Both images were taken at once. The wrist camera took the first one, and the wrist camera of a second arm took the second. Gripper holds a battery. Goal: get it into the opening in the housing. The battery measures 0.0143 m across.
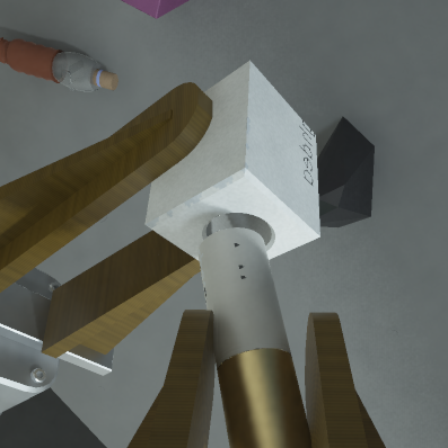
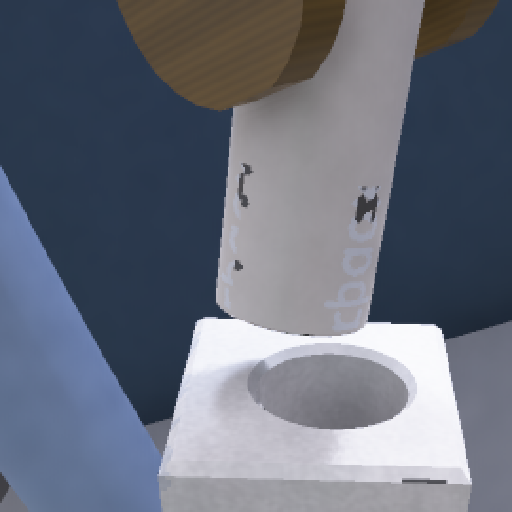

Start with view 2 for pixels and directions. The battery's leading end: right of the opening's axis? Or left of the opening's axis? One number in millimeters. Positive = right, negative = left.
-4

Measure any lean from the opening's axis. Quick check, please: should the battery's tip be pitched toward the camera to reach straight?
No

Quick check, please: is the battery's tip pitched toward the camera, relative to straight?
Yes

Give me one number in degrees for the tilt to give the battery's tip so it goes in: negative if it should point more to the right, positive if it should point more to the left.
-7.2°

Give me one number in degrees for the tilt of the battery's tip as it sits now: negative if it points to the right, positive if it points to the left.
+7.2°

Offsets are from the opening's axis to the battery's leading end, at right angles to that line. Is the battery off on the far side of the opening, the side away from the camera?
Yes

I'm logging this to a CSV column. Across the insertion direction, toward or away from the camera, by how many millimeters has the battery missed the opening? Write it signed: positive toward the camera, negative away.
-2
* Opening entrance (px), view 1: (238, 236)
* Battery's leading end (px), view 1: (231, 248)
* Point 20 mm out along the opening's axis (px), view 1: (235, 313)
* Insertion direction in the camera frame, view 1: [0.00, -0.87, 0.50]
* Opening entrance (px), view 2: (332, 383)
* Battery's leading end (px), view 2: (291, 312)
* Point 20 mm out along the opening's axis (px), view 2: (340, 172)
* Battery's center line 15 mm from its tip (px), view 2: (314, 142)
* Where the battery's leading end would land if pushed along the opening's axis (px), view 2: (291, 373)
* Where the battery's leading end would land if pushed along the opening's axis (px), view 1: (232, 224)

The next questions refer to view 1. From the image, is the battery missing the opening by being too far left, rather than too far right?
Yes

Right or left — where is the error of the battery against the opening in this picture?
Left
